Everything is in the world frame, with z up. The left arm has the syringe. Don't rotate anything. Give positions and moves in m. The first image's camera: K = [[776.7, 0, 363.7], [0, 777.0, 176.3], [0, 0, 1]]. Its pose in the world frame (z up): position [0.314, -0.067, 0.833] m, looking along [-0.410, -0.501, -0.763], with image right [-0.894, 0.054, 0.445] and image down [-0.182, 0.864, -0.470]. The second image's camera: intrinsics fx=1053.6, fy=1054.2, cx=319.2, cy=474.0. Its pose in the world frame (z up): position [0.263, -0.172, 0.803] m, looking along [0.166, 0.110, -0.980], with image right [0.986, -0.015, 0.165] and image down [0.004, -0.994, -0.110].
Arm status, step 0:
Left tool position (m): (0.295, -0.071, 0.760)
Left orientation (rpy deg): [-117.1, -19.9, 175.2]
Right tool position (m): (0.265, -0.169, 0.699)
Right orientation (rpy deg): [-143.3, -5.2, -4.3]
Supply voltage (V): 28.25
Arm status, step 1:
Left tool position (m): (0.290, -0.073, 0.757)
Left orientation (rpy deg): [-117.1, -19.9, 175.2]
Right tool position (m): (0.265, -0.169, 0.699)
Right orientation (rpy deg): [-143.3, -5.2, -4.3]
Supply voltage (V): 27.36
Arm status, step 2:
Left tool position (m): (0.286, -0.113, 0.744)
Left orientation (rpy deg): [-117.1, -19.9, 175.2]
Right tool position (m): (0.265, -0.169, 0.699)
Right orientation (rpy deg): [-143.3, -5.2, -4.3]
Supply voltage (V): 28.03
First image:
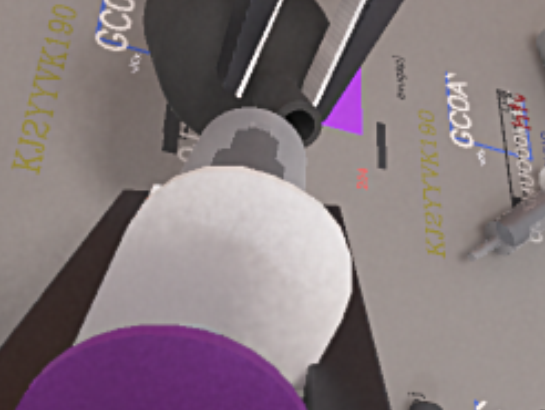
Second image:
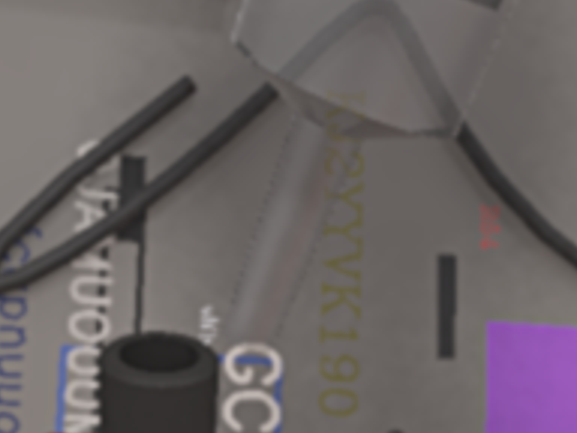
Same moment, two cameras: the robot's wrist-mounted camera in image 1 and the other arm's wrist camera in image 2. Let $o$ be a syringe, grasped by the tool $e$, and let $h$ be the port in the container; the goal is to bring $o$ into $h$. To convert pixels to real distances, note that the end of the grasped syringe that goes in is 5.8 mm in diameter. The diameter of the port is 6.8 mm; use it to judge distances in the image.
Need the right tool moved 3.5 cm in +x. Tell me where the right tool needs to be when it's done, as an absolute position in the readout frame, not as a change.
(0.300, -0.169, 0.699)
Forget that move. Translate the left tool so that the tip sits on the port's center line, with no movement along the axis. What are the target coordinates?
(0.279, -0.114, 0.745)
